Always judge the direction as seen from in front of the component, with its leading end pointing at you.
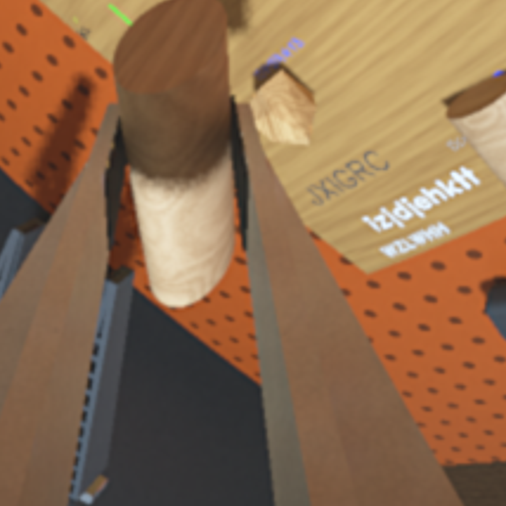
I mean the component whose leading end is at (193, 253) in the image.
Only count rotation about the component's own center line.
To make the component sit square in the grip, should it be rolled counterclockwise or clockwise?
Clockwise
